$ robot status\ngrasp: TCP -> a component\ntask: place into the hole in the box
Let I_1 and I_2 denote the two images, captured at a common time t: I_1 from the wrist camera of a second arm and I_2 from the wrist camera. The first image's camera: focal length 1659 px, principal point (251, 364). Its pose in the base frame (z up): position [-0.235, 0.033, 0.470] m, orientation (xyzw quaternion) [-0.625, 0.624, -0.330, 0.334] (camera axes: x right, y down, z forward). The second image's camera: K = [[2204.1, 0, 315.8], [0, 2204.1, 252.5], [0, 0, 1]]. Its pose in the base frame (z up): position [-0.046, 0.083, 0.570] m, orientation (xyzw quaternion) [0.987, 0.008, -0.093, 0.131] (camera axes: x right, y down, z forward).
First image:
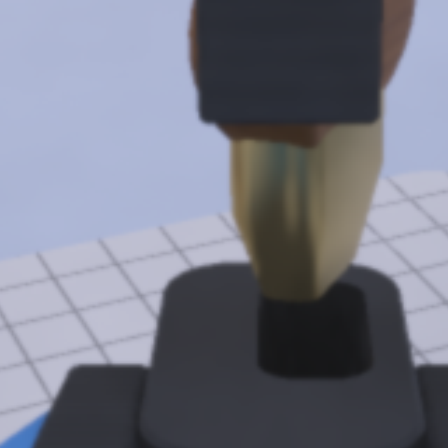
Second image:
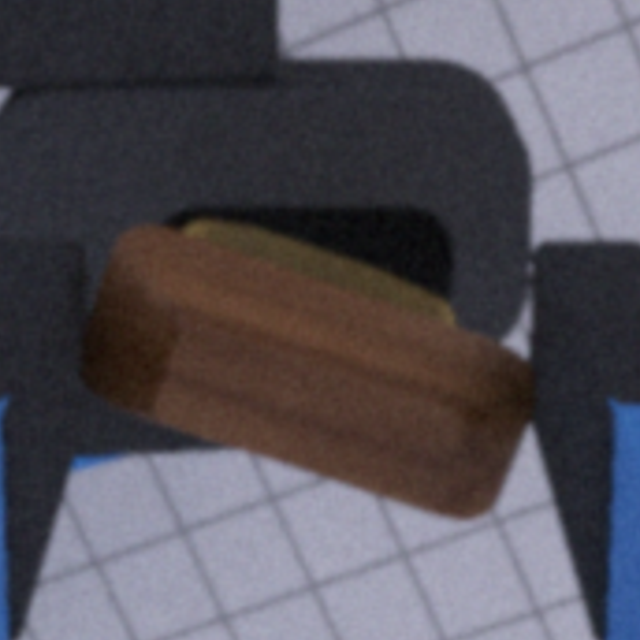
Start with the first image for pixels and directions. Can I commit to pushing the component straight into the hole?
No. Roll the component 20 degrees anticlockwise, as seen from its tail end. Then push it straight in.
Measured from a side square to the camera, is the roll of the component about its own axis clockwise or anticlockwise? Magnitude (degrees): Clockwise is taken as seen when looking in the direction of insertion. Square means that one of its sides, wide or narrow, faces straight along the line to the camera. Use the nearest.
clockwise, 19 degrees
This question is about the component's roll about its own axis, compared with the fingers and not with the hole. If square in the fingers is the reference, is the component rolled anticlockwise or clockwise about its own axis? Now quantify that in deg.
clockwise, 19 degrees
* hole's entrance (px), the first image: (313, 326)
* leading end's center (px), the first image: (310, 274)
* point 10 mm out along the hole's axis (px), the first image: (313, 238)
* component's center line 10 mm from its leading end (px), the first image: (310, 183)
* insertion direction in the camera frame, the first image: [0.01, 0.92, 0.39]
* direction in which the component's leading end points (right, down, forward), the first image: [0.01, 0.92, 0.39]
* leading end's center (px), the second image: (308, 280)
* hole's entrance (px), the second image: (303, 267)
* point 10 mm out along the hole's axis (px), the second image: (303, 296)
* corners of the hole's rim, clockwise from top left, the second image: (151, 206), (455, 206), (453, 328), (153, 328)
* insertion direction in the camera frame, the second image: [-0.01, -0.25, 0.97]
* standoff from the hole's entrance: 5.8 mm
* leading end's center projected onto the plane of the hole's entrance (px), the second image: (308, 264)
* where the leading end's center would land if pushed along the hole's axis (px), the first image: (309, 325)
